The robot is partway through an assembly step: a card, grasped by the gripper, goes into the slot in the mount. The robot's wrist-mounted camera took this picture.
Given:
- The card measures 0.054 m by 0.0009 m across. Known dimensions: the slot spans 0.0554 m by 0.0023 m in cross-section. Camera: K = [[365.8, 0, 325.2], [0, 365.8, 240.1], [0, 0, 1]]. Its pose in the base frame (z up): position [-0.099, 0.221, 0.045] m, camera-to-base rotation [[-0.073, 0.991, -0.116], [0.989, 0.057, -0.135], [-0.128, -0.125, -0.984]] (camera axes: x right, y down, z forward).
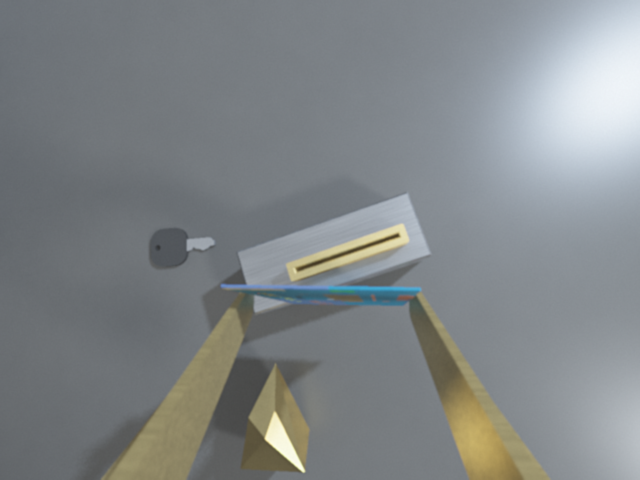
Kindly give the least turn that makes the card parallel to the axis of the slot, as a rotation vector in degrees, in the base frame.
[-2, 5, 0]

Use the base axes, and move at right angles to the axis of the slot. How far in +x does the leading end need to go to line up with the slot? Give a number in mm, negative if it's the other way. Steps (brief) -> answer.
Move right ≈ 0.0 mm, along [-0.07, 1.00, 0.00]
Move down in the image ≈ -25.5 mm, along [1.00, 0.07, 0.00]
x: 0.0 × -0.07 + -25.5 × 1.0 = -25.5 mm
Answer: -25.5

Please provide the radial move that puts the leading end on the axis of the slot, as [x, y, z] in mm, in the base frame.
[-25.4, -1.9, 0.0]

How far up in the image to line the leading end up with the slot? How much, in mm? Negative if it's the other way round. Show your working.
Leading end at (346, 304), slot at (346, 252)
Gap along the axis ≈ 0.8 mm
Pushed straight in, it lands at (347, 304)
Its miss has a component of 51.3 px down in the image
Scale that way ≈ 2.01 px/mm
Offset = 51.3 / 2.01 = 25.5 mm
Answer: 25.5

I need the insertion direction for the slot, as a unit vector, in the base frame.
[0.00, 0.00, -1.00]

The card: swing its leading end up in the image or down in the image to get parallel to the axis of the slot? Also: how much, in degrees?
up, 5 deg

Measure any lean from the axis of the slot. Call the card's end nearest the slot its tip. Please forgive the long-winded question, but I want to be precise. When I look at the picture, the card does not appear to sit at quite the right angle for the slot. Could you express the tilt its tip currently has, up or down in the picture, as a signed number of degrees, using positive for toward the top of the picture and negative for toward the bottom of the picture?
-5°

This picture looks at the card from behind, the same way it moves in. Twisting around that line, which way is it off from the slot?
Clockwise.

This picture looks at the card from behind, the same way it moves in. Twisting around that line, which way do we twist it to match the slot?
Counterclockwise.
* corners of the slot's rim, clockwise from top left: (294, 268), (398, 232), (399, 236), (296, 272)
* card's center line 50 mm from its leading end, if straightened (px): (337, 310)
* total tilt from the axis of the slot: 6 deg
